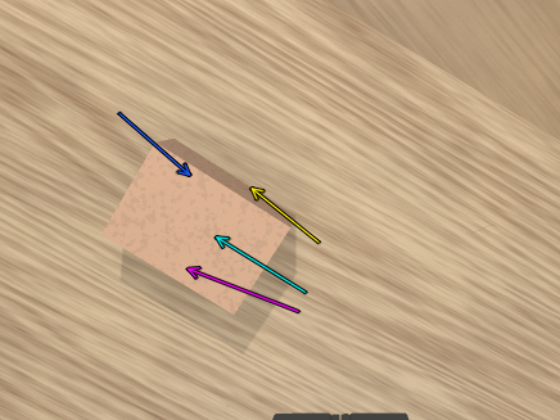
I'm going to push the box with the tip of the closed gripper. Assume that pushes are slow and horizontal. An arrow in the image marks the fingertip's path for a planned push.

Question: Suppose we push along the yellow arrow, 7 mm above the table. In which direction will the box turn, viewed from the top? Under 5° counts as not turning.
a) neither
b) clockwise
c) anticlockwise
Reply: c
